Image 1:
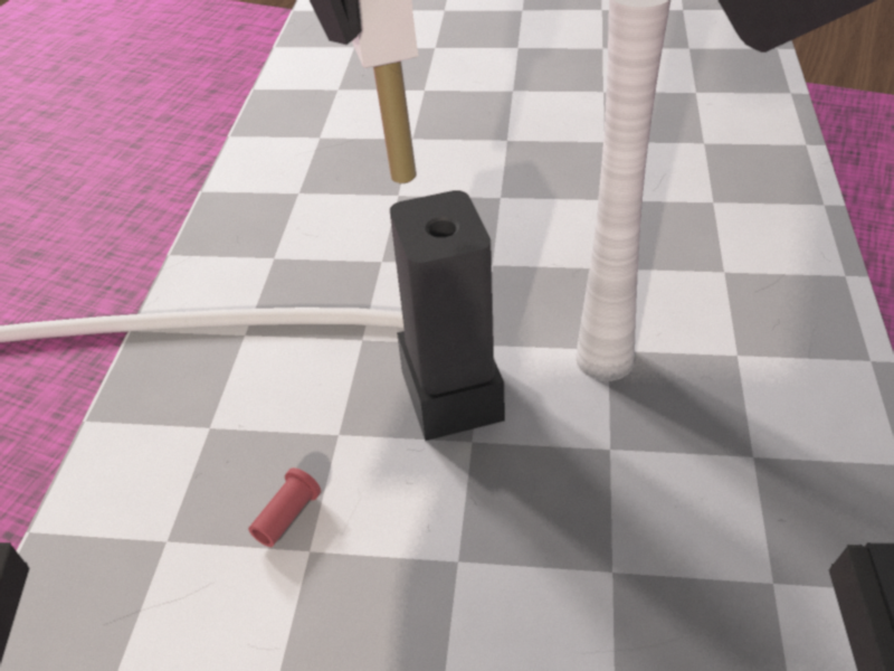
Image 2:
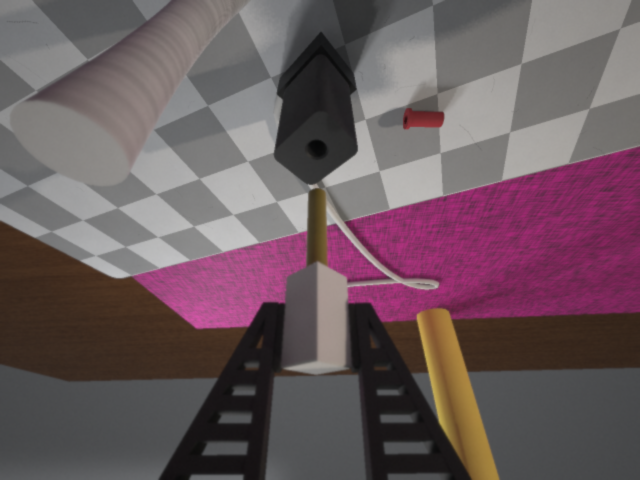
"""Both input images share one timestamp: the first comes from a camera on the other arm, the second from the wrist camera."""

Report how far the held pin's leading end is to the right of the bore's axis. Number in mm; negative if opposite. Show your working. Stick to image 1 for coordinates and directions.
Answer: Tip at (404, 177), bore at (442, 227)
Gap along the axis ≈ 13.3 mm
Pushed straight in, it lands at (408, 217)
Its miss has a component of 32.9 px to the left
Scale that way ≈ 3.59 px/mm
Offset = 32.9 / 3.59 = 9.2 mm
Answer: -9.2
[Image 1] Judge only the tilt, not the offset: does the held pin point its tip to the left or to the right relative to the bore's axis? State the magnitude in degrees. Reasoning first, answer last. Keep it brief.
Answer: Tip at (404, 177)
30 mm back along its center line: (388, 76)
If it were straight, that would be at (393, 77)
The difference has a component of 4.4 px to the left
At about 4.04 px/mm, that's 4.4 / 4.04 = 1.1 mm
Its back end leans asin(1.1 / 30) = 2° that way, so its tip points to the right
Answer: 2° right
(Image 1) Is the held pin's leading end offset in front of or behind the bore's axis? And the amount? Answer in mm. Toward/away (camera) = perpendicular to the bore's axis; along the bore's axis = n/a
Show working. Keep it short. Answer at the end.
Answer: Image 1: tip at (404, 177), bore at (442, 227)
Image 2: tip at (317, 193), bore at (316, 149)
Let g be the gap along the axis, d the offset away from image 1's camera, and s the offset to the right in image 1
s ≈ -9.2 mm
In image 1 it looks 13.9 mm out along the axis: 0.79 g + 0.61 d + 0.01 s = 13.9
In image 2 it looks 0.2 mm across the axis (right is positive): -0.84 d - 0.54 s = 0.2
Solving: g = 13.3 mm, d = 5.7 mm
Answer: 5.7 mm behind
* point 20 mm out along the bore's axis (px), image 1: (437, 166)
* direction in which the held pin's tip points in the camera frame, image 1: [0.09, 0.72, 0.69]
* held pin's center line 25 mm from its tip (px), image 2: (316, 245)
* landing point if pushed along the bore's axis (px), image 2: (317, 171)
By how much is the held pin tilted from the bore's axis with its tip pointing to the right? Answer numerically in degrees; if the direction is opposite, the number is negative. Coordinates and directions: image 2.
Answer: 0
